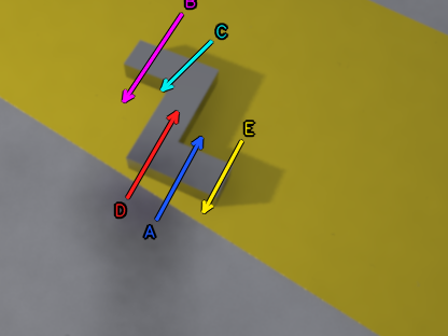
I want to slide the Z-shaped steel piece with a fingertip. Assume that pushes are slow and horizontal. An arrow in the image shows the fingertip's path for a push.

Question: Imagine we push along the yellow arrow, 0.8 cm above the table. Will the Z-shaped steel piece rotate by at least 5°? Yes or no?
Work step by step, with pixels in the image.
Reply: The push goes from (241, 141) to (203, 211).
In the image, it goes mostly down.
The center of mass is at (175, 117).
The push's line passes right of the center of mass.
Pushing down, right of the center of mass, turns it clockwise.
Answer: Yes
